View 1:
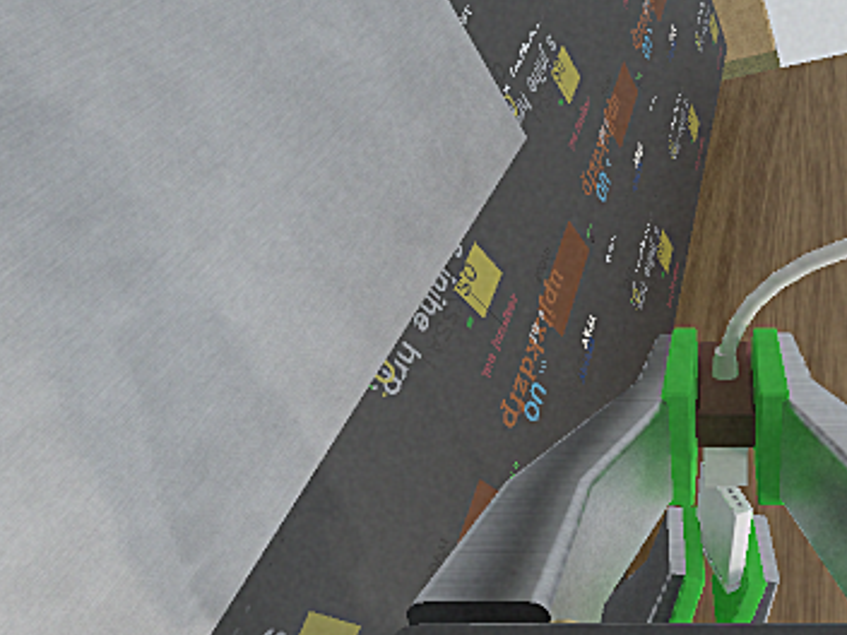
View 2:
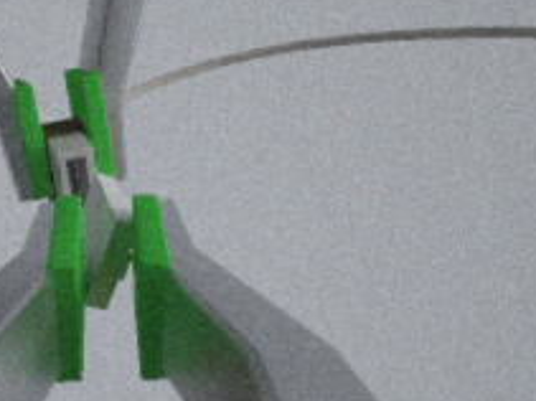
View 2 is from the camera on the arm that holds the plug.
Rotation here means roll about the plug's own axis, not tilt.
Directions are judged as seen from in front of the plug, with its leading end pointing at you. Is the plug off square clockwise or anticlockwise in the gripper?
Anticlockwise
